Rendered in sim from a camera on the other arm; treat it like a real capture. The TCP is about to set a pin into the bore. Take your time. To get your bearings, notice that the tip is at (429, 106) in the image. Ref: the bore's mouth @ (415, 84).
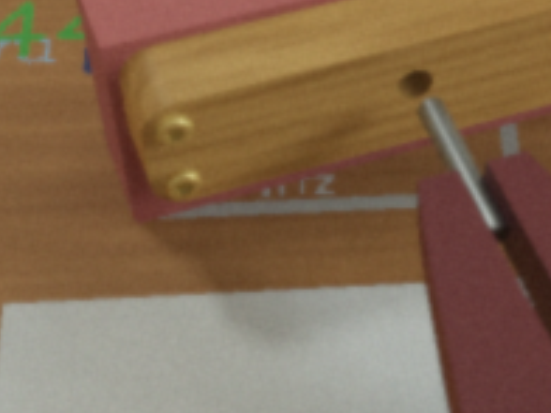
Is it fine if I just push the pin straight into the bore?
Yes. It's lined up and straight, so push it straight in.

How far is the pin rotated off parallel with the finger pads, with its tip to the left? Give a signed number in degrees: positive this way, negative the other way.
0
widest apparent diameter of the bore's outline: 38 px
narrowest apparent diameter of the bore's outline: 26 px
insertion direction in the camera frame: [-0.40, -0.73, 0.56]
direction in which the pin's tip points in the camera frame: [-0.40, -0.73, 0.56]
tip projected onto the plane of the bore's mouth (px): (417, 82)
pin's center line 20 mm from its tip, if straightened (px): (470, 183)
